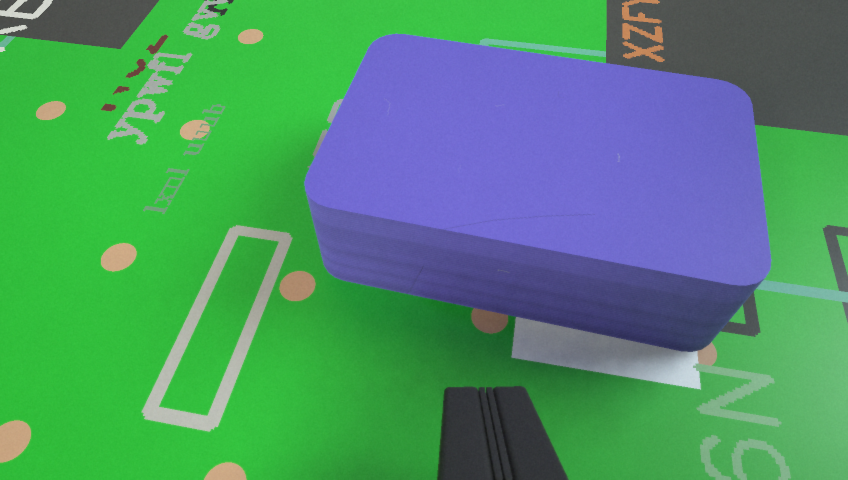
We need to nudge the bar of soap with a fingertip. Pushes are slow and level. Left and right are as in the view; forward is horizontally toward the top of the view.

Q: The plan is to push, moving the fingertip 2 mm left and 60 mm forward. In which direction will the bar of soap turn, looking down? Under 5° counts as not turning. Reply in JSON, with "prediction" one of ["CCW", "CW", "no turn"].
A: {"prediction": "CW"}

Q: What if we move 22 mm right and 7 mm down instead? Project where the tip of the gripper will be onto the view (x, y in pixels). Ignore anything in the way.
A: (606, 451)
